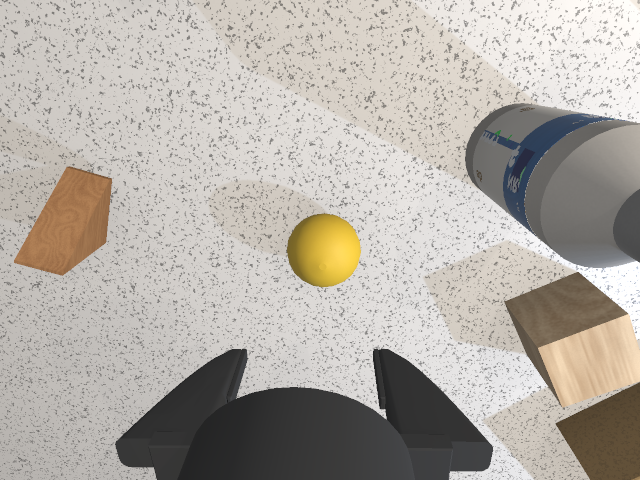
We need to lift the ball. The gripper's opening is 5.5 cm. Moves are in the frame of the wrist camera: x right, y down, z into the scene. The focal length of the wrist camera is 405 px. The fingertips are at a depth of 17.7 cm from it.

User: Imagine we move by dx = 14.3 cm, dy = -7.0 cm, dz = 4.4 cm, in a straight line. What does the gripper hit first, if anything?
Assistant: The bottle
